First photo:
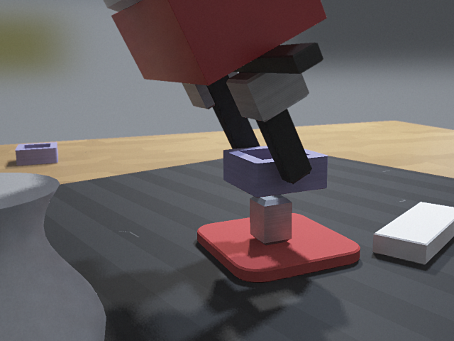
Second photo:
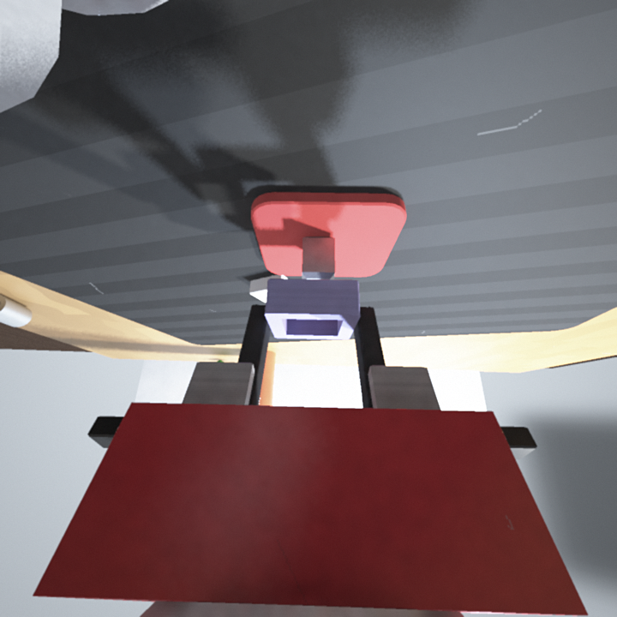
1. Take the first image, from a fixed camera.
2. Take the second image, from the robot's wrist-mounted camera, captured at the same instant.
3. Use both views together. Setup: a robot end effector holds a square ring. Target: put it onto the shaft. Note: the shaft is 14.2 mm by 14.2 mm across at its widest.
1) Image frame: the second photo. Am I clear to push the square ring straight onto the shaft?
Yes. It's lined up and straight, so guide it straight on.

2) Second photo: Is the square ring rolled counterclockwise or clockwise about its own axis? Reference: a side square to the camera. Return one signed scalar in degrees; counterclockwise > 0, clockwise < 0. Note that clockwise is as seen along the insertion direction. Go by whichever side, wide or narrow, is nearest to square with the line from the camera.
0
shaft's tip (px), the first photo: (270, 196)
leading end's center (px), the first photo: (273, 183)
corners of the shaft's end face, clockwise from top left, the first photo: (255, 194), (275, 192), (286, 197), (266, 200)
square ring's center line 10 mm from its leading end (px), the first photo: (273, 161)
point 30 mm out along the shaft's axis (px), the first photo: (270, 130)
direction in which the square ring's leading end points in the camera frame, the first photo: [0.01, 0.98, 0.22]
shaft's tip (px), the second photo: (318, 283)
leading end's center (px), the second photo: (312, 296)
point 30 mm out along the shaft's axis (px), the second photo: (317, 351)
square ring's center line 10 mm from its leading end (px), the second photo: (312, 318)
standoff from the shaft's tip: 6.2 mm
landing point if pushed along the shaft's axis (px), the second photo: (313, 283)
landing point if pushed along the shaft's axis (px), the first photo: (273, 197)

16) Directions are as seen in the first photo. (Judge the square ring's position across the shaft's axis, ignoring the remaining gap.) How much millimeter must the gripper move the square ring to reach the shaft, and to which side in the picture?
1.2 mm to the left

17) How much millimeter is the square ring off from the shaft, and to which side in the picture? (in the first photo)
1.2 mm to the right

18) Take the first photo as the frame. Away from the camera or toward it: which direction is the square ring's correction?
Away from the camera.

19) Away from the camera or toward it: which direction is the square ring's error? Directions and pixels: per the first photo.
Toward the camera.
